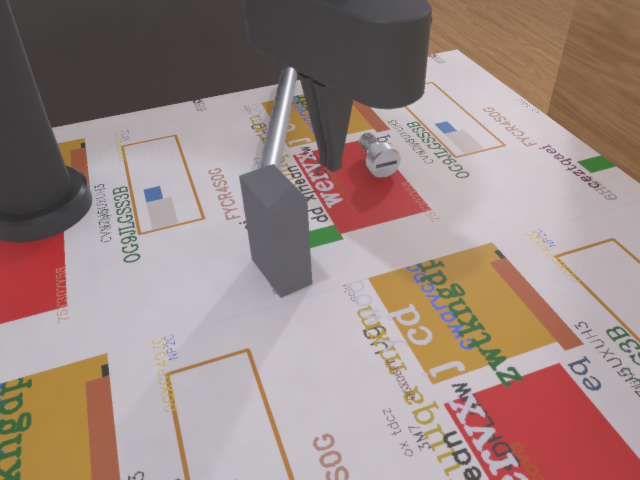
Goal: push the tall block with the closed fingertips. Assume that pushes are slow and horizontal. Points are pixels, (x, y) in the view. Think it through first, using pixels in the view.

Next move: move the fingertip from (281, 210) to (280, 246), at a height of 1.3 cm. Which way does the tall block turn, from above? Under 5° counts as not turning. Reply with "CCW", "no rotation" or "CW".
Center of mass: (277, 231)
The line of the push goes through the center of mass.
That leaves almost no lever to turn it.
Answer: no rotation
